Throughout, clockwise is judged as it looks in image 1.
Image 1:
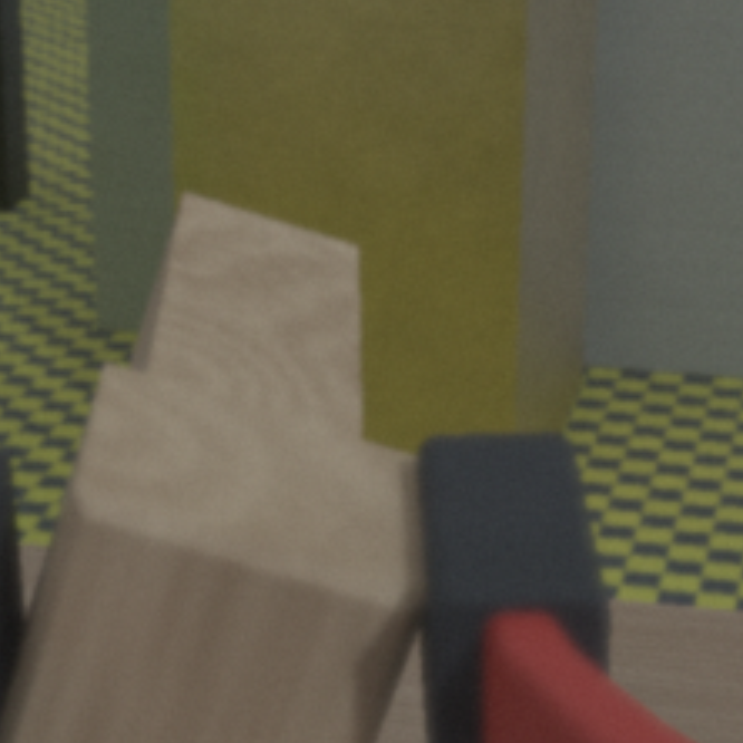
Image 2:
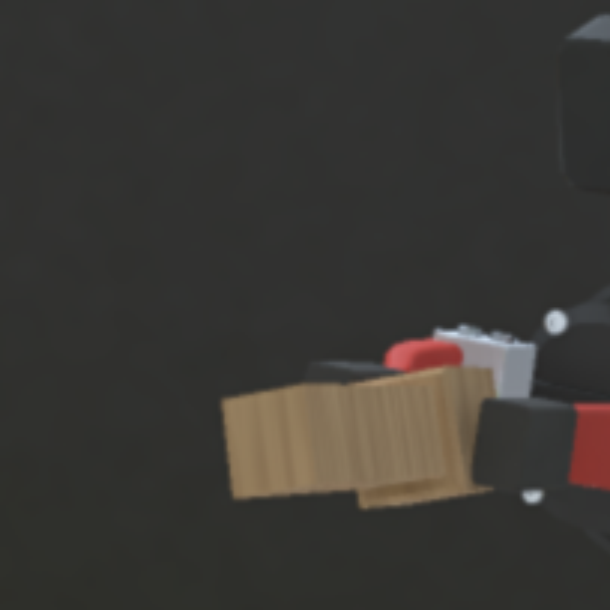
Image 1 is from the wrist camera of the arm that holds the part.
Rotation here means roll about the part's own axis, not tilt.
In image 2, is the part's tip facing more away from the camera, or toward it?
toward
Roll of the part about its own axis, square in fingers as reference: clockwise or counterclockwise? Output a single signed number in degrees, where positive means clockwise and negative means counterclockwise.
20
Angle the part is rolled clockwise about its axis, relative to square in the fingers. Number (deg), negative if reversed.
20
